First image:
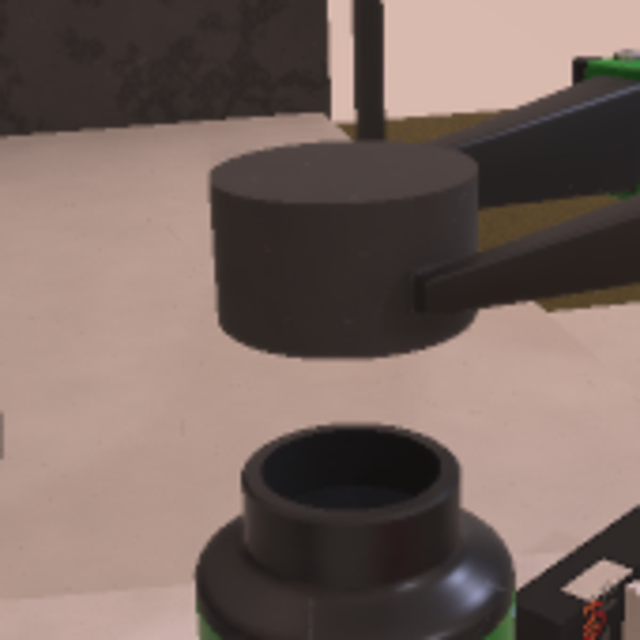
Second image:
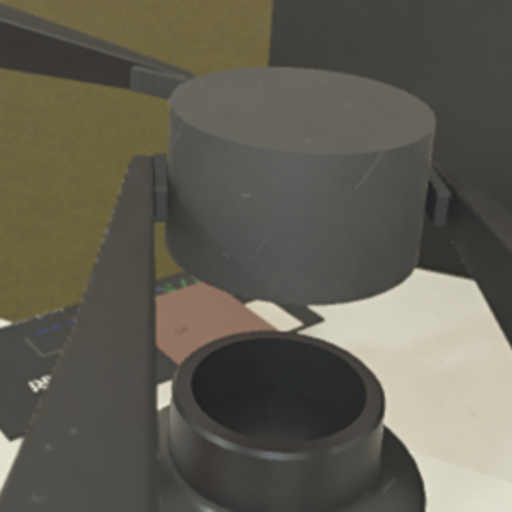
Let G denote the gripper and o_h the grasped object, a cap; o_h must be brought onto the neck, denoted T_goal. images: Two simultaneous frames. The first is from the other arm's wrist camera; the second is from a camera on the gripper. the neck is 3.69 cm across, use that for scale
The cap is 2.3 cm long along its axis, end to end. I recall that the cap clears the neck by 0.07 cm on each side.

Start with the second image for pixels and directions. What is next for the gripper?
It's lined up and straight, so slide it straight on.
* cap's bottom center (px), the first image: [346, 313]
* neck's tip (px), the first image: [350, 467]
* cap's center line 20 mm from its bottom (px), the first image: [343, 191]
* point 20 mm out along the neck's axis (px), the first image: [347, 355]
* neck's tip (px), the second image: [278, 385]
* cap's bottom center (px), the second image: [291, 241]
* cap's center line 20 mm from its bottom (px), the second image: [300, 126]
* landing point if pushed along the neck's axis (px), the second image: [279, 386]
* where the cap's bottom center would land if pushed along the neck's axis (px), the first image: [351, 466]
